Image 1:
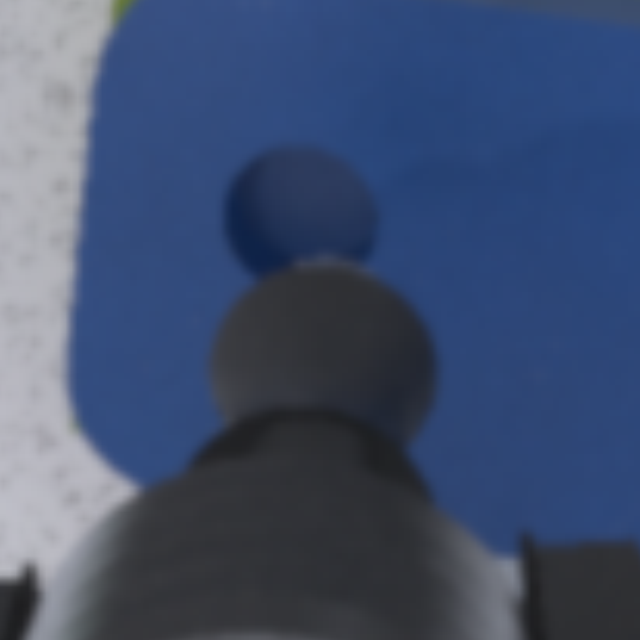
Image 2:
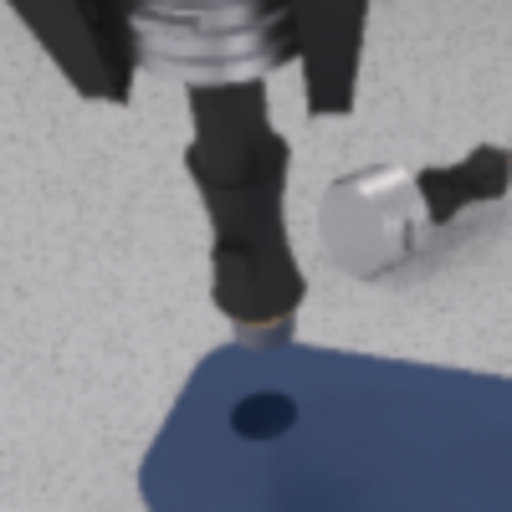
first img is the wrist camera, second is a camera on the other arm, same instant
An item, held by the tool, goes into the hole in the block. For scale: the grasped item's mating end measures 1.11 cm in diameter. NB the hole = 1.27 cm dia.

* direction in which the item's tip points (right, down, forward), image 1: [0.08, -0.24, 0.97]
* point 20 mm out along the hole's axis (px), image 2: [241, 331]
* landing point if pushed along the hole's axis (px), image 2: [286, 420]
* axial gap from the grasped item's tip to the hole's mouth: 0.0215 m
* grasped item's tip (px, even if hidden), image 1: [328, 330]
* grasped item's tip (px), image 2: [265, 329]
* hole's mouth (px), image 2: [263, 415]
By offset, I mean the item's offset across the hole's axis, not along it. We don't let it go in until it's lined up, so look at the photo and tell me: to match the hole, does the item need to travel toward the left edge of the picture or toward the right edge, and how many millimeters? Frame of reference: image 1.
Toward the left edge, 4.7 mm
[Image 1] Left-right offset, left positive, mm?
-4.7 mm
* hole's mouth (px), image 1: [299, 220]
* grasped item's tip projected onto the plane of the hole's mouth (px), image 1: [357, 232]
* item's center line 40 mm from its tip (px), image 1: [295, 592]
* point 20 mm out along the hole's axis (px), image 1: [267, 308]
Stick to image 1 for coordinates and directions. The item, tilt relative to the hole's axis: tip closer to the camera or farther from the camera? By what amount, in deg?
farther, 2°
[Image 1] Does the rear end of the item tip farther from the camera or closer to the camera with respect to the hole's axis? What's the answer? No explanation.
closer
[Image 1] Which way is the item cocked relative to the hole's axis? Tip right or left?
left
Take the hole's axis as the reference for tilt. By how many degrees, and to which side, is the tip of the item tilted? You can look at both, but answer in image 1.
3° to the left
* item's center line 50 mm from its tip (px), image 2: [219, 38]
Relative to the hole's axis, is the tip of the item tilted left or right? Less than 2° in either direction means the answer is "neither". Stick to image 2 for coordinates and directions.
left
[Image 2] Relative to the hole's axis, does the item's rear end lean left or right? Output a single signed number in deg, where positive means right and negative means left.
3
